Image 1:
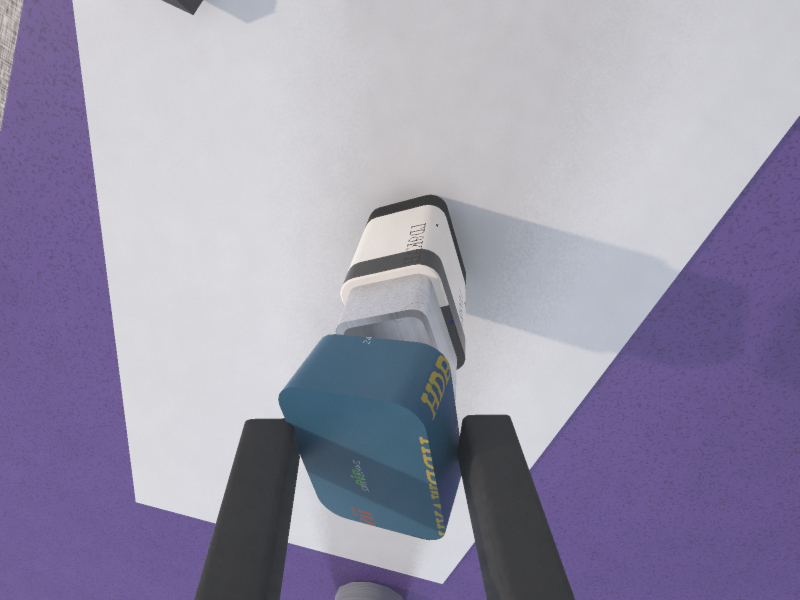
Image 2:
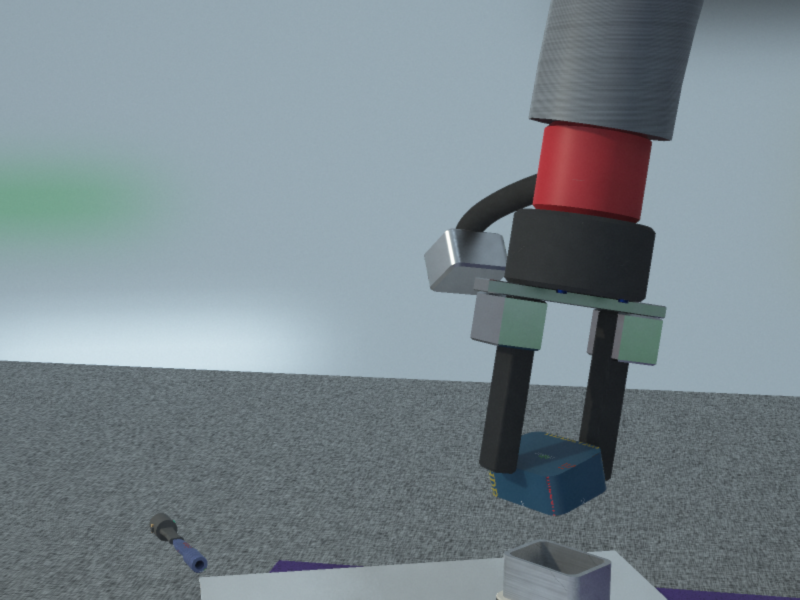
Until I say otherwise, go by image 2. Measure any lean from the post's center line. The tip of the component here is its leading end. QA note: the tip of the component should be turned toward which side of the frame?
Left
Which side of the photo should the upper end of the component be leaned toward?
The right.
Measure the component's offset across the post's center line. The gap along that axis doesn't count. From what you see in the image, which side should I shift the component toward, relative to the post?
The right
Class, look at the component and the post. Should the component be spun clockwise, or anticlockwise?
anticlockwise
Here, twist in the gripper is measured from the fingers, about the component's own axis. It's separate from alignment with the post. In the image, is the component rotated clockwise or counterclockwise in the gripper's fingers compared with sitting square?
counterclockwise
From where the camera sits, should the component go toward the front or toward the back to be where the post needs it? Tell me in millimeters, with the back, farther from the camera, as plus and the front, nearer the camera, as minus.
-11 mm
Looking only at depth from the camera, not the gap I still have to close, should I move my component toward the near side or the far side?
Toward the near side.
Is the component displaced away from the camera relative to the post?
Yes
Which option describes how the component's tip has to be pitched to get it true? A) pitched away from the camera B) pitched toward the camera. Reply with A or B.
B
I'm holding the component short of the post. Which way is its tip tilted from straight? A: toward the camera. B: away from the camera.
B
